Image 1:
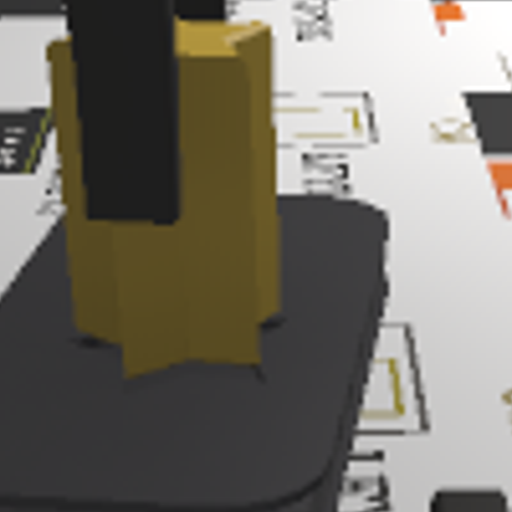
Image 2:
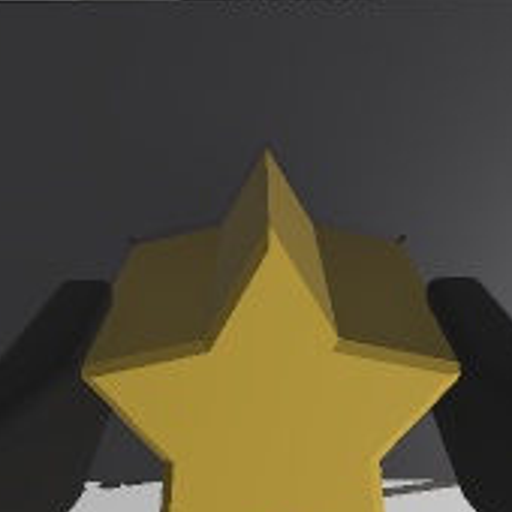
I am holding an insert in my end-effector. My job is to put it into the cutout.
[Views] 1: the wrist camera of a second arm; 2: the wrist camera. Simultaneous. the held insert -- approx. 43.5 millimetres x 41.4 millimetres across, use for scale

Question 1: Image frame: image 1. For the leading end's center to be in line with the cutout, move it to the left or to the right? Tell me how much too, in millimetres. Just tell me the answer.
0.0 mm
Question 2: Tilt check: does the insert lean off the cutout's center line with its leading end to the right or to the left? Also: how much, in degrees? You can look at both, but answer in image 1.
Right, 0.1°
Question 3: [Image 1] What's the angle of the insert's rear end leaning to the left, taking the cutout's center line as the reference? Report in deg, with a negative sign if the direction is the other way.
+0.1
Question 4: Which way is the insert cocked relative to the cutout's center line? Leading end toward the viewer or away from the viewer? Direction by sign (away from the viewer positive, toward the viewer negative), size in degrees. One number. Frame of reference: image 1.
-0.1
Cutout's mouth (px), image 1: (183, 345)
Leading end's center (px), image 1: (182, 337)
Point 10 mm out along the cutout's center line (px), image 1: (180, 301)
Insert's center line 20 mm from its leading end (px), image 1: (176, 246)
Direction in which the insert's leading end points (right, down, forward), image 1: [0.05, 0.83, 0.55]
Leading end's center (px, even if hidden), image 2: (267, 283)
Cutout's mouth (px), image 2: (266, 281)
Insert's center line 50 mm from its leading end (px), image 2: (270, 395)
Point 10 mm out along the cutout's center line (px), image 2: (267, 297)
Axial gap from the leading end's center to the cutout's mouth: 1.7 mm
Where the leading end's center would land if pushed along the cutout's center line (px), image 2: (267, 281)
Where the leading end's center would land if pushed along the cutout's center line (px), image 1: (183, 345)
